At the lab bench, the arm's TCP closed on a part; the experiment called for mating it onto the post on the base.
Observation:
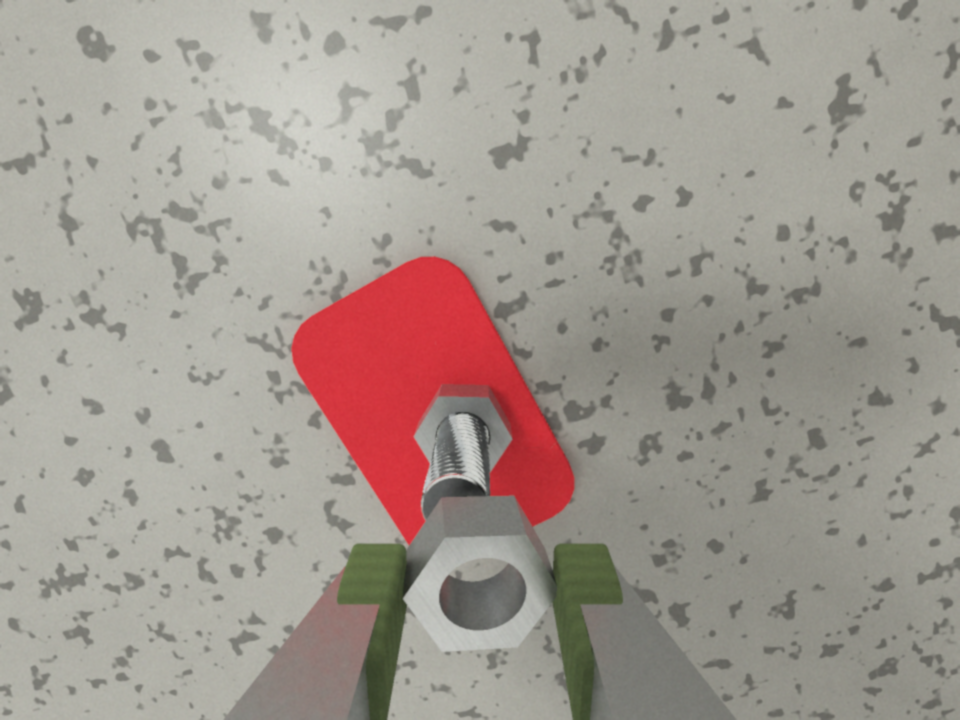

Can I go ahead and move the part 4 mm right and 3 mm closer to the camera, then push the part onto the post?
No. That move goes the wrong way. Tilt the part's tail end 7 degrees left and 4 degrees closer to the camera, pivoting on its leading end. Shift the part 4 mm left and 3 mm closer to the camera. Then slide it straight on.
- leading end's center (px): (475,548)
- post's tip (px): (455,507)
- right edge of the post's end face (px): (489,509)
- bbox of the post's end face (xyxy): [421, 476, 489, 537]
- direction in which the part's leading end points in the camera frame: [-0.11, -0.30, 0.95]
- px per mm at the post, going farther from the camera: 5.4
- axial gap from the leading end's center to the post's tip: 6 mm
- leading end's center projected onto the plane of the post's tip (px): (476,527)
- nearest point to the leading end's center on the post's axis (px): (452,527)
